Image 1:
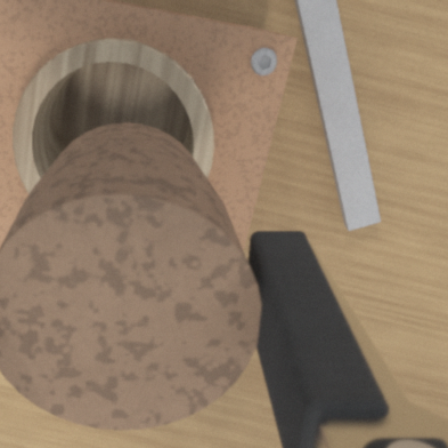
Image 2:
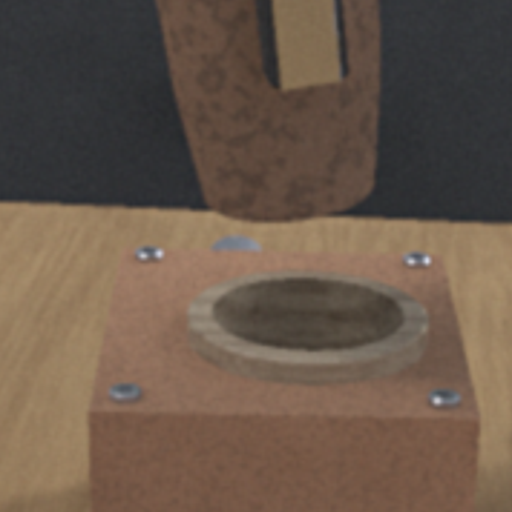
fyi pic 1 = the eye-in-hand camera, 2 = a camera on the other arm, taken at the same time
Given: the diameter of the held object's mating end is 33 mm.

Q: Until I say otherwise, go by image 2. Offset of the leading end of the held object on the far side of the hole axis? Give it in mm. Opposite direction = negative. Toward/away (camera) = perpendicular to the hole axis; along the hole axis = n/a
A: -5.2
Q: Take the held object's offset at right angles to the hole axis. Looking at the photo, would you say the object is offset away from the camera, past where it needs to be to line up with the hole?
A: No
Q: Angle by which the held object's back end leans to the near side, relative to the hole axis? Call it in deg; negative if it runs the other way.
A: 4
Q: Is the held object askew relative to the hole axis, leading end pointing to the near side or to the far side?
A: far side
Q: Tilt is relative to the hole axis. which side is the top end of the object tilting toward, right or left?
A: left
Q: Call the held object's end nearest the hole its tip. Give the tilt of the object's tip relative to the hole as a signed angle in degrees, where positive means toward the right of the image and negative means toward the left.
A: +7°
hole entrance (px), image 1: (112, 146)
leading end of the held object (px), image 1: (126, 201)
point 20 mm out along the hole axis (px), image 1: (103, 169)
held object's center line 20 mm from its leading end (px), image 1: (123, 255)
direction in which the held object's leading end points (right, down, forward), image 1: [0.00, -0.50, 0.87]
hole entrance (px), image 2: (308, 312)
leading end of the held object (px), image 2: (289, 188)
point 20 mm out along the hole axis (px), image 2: (311, 203)
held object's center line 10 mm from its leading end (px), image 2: (283, 131)
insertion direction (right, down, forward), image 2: [-0.04, 0.90, 0.44]
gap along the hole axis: 24.2 mm
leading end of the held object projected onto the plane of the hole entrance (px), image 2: (286, 323)
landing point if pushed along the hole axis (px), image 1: (133, 169)
